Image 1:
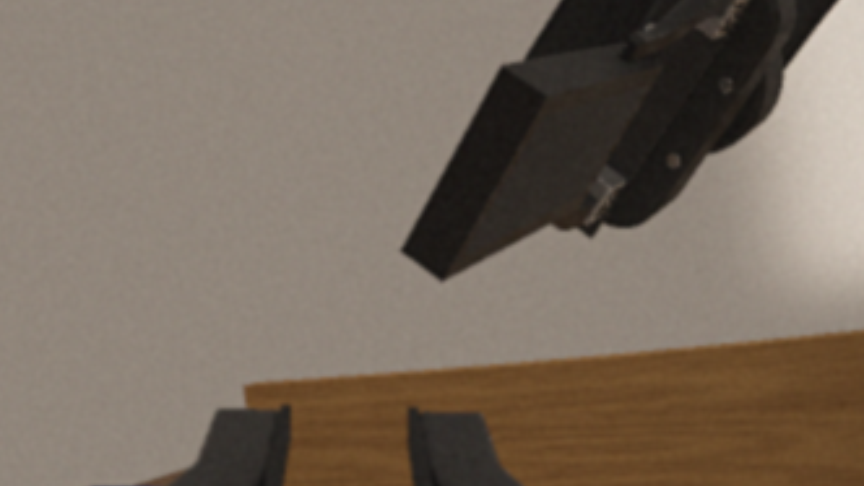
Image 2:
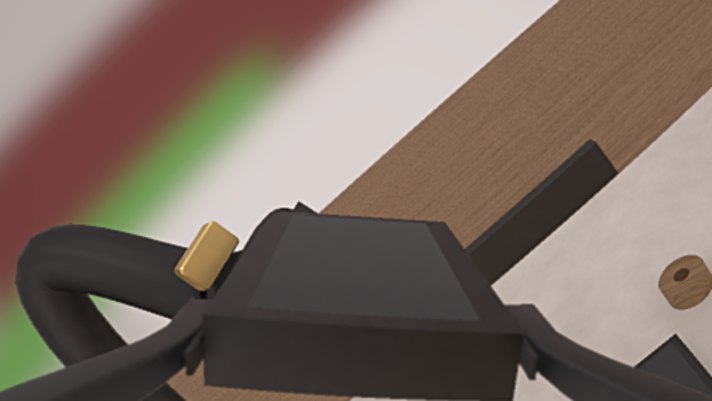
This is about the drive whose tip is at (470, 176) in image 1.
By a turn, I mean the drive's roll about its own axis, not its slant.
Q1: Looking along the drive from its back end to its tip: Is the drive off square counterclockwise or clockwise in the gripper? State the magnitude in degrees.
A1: clockwise, 3°
